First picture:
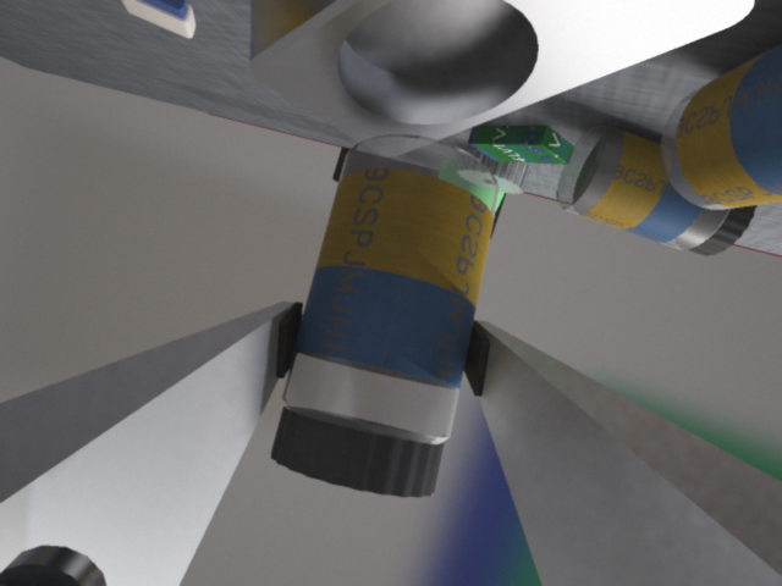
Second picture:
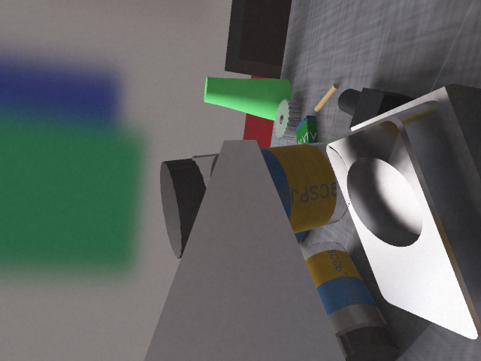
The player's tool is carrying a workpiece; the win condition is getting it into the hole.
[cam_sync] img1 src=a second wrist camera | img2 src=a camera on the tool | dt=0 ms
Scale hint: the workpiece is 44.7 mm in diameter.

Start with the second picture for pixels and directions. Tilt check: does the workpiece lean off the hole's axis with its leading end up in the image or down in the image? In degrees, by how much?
down, 10°

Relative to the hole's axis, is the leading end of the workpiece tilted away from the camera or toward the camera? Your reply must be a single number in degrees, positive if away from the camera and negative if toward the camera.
+11

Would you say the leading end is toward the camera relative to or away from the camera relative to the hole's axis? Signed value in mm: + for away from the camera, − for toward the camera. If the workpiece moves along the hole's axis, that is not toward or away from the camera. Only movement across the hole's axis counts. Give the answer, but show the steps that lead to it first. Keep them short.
The second picture: leading end at [323, 183], hole at [379, 202]
The first picture: leading end at [422, 174], hole at [436, 70]
Let g be the gap along the axis, d the offset away from the second picture's camera, and s the offset downward in the second picture
s ≈ -20.6 mm
In the second picture it looks 19.8 mm out along the axis: 0.81 g + 0.58 d + 0.05 s = 19.8
In the first picture it looks -5.8 mm across the axis (right is positive): 0.65 d + 0.76 s = -5.8
Solving: g = 14.9 mm, d = 15.2 mm
=> +15.2

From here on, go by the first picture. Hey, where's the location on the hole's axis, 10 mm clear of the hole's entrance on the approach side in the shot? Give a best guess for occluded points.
[439, 107]

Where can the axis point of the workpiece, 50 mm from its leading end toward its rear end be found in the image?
[383, 343]

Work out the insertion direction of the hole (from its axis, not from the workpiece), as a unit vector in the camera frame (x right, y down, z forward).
[-0.04, -0.98, 0.18]

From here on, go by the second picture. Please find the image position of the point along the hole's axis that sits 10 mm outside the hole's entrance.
[363, 209]

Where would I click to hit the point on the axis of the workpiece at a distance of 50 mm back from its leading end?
[240, 197]

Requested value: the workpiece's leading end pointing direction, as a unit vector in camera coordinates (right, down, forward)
[0.91, -0.13, 0.39]

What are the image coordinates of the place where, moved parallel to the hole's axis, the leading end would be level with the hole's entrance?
[345, 173]

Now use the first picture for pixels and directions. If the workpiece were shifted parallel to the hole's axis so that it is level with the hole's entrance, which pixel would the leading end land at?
[420, 127]

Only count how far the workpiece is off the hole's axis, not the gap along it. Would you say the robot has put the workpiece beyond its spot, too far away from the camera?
Yes

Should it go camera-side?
Yes.
